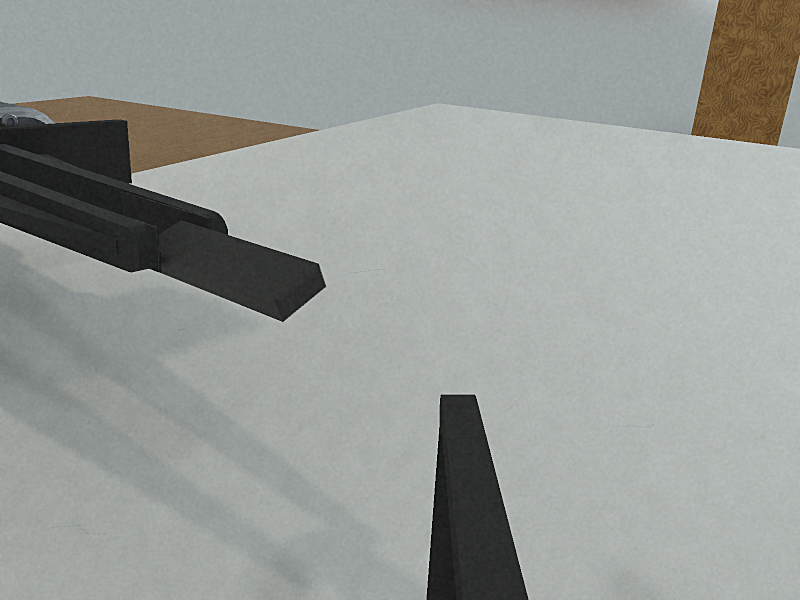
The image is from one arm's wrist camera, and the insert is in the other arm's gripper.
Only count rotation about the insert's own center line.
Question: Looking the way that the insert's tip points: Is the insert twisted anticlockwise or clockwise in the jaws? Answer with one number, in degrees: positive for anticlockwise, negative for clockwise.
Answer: -22
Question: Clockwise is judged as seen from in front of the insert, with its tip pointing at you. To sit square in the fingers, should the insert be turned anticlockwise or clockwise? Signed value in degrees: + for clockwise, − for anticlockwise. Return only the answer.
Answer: 22
